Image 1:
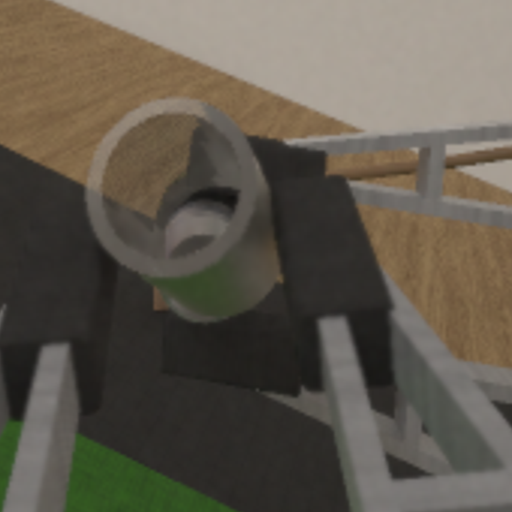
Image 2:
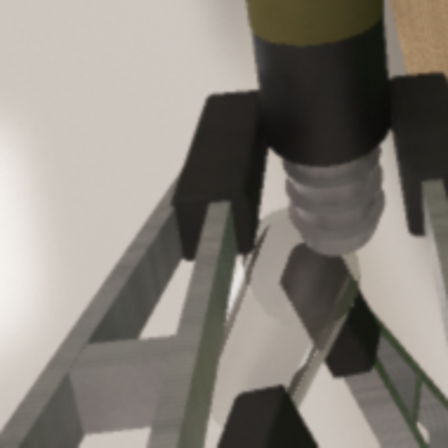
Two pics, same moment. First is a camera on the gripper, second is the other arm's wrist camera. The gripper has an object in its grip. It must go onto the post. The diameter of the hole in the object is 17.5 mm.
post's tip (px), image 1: (203,276)
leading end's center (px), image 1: (218,242)
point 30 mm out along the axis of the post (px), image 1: (200,344)
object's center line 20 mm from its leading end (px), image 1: (194,212)
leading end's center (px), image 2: (302,262)
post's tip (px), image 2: (339,224)
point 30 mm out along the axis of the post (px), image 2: (353,361)
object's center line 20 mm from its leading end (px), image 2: (274,327)
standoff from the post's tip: 5.5 mm
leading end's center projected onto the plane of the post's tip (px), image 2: (299,235)
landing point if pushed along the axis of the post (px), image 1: (218,234)
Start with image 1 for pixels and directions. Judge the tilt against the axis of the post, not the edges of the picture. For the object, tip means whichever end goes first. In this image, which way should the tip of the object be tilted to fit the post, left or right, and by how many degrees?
Left, 9 degrees
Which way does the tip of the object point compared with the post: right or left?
Right
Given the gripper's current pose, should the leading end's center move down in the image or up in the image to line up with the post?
down
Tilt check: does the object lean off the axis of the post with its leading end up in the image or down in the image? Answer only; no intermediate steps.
down
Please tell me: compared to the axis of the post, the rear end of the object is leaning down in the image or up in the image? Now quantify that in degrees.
24 deg up
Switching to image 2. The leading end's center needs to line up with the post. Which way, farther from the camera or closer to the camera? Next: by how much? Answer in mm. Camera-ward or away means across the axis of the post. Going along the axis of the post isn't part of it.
0.7 mm farther
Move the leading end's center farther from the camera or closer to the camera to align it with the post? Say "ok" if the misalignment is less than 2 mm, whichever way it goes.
ok
